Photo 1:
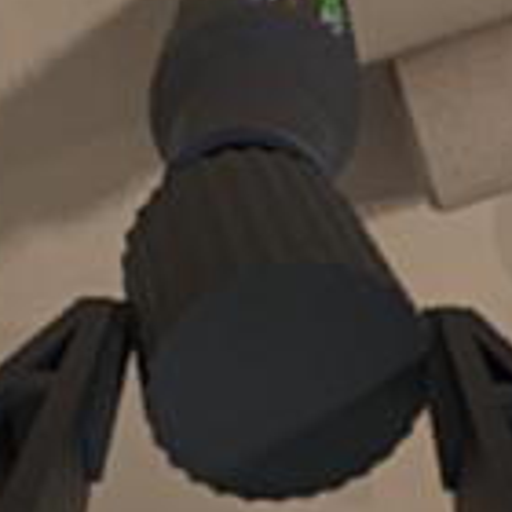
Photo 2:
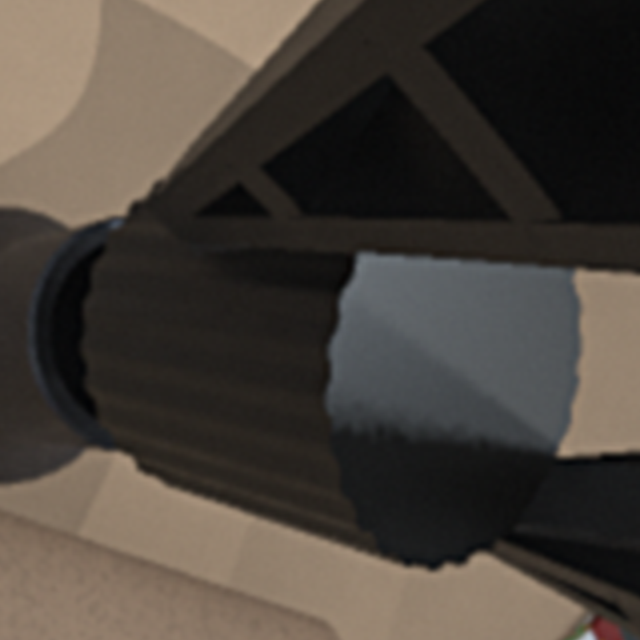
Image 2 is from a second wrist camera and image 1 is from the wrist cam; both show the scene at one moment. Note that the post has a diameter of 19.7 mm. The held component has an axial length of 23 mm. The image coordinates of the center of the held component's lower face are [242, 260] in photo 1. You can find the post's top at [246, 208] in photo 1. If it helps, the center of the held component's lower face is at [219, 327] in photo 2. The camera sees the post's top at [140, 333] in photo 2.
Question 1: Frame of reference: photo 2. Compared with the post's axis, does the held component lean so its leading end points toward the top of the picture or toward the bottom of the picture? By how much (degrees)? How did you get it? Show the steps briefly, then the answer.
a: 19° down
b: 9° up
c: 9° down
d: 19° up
Leading end at [219, 327]
20 mm back along its center line: [427, 361]
If it were straight, that would be at [391, 314]
The difference has a component of 51.1 px toward the bottom of the picture
At about 16.89 px/mm, that's 51.1 / 16.89 = 3.0 mm
Its tail end leans asin(3.0 / 20) = 9° that way, so its leading end points toward the top of the picture
Answer: b

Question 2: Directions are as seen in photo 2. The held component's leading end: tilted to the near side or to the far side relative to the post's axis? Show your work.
If it were straight, the held component would be seen about 31° from end-on
It's seen about 40° from end-on
Its tail end leans 40 - 31 = 9° to the far side, so its leading end points to the near side
Answer: Near side
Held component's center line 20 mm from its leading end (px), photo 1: [284, 368]
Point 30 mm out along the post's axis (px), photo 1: [233, 352]
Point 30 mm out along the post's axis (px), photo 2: [363, 315]
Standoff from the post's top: 12.7 mm
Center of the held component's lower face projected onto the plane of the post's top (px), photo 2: [140, 334]
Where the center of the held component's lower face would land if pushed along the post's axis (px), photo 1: [247, 208]
